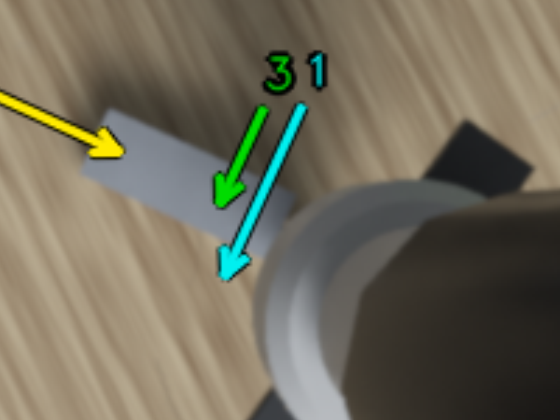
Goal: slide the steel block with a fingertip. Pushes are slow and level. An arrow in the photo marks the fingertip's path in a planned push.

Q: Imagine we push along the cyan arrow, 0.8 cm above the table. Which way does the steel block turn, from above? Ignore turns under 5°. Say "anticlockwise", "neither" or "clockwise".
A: clockwise
